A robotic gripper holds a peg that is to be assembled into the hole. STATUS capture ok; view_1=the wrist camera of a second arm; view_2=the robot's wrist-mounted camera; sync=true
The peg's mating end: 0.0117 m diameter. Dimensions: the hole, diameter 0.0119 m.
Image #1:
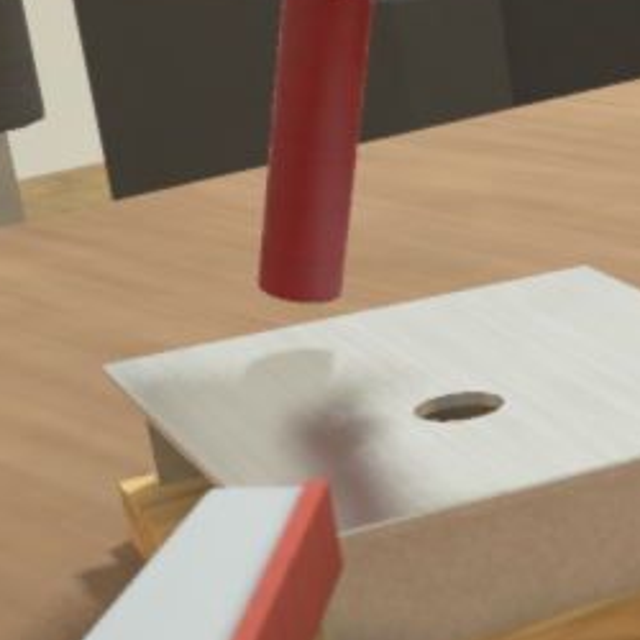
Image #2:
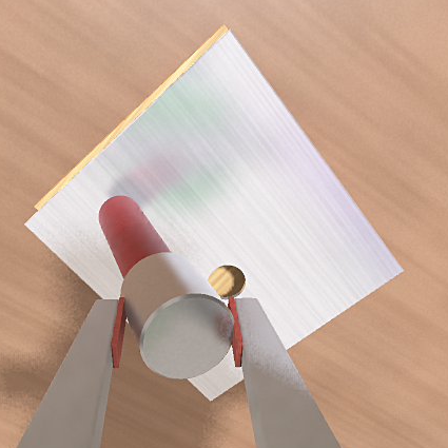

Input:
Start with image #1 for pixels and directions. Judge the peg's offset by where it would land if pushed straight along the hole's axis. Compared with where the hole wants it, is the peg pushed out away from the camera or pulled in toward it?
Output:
Pushed out
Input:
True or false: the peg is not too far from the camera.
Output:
False
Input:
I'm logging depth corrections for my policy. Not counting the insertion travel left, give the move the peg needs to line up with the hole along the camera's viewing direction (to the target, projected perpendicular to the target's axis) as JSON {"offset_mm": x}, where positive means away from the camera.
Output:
{"offset_mm": -34.7}
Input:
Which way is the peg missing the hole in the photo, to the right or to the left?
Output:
It's missing it to the left.
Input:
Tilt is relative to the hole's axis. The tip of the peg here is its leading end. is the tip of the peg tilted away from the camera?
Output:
yes
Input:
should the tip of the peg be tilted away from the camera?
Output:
no
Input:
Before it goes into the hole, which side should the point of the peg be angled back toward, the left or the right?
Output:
It should be angled back toward the right.
